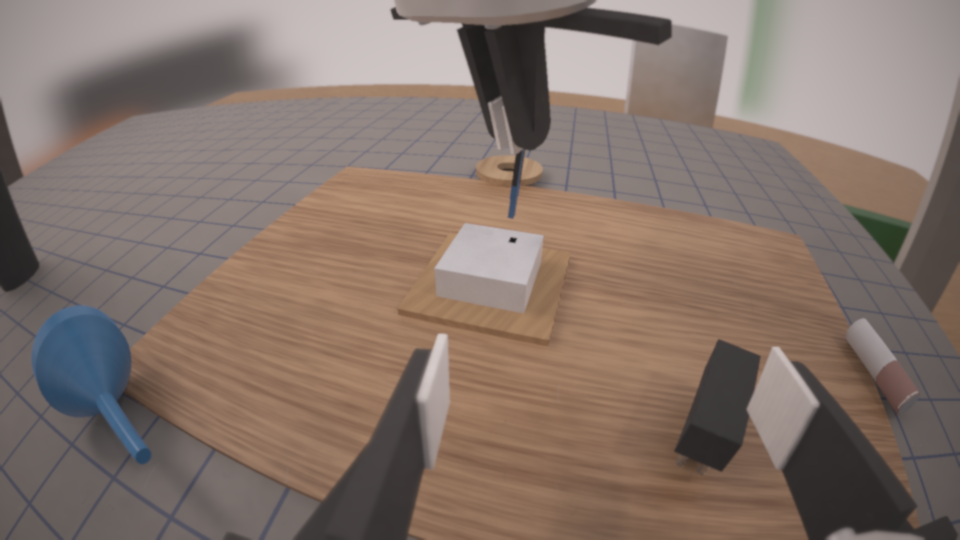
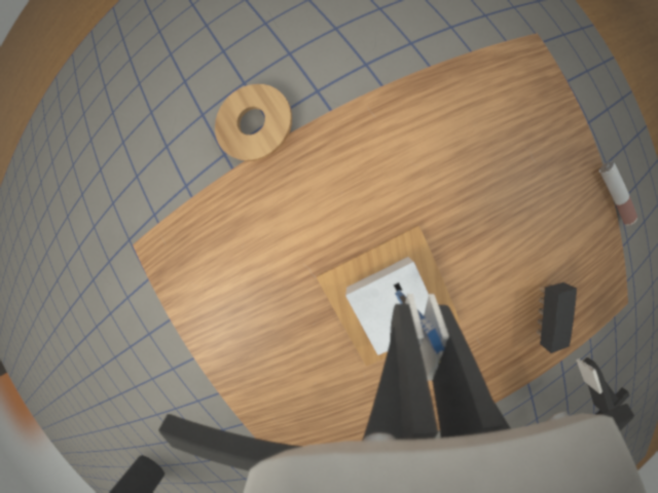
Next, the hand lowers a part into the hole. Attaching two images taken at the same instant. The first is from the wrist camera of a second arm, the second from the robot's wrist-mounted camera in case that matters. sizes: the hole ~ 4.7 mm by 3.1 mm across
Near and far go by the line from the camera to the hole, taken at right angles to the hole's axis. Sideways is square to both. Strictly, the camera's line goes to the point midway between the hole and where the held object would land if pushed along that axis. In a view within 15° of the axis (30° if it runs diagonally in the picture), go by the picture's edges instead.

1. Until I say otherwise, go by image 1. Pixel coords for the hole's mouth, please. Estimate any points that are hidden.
(512, 240)
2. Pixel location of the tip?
(511, 216)
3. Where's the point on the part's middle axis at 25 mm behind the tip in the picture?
(519, 163)
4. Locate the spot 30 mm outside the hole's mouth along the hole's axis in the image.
(515, 179)
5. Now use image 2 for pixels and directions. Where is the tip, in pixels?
(398, 295)
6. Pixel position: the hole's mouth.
(397, 287)
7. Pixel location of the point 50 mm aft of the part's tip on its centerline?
(426, 329)
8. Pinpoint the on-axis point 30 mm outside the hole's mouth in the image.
(408, 308)
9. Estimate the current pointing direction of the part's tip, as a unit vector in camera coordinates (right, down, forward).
[0.07, -0.04, 1.00]
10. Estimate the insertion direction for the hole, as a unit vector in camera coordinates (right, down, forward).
[0.10, -0.15, 0.98]
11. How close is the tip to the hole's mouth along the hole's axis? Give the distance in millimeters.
11.6 mm
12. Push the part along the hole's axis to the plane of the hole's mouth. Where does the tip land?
(395, 288)
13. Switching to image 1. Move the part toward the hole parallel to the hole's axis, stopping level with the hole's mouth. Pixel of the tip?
(510, 239)
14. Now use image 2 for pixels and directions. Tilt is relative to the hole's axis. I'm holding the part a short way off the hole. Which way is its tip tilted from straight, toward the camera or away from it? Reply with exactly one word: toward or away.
away
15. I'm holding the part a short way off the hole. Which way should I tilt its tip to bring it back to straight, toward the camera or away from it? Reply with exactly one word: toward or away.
toward
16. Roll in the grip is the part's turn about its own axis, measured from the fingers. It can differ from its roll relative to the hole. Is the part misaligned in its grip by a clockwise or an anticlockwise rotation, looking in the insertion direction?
Anticlockwise
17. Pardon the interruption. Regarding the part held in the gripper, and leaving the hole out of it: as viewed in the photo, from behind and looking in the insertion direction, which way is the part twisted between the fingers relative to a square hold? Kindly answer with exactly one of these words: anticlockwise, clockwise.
anticlockwise
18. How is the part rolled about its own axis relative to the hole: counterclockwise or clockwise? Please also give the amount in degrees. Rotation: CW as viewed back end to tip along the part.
Hard to tell from this view: probably between 17° clockwise and 15° counterclockwise. I'd look again from closer, or from another side.
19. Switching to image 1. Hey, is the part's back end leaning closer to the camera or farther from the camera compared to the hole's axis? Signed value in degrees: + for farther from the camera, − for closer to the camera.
4
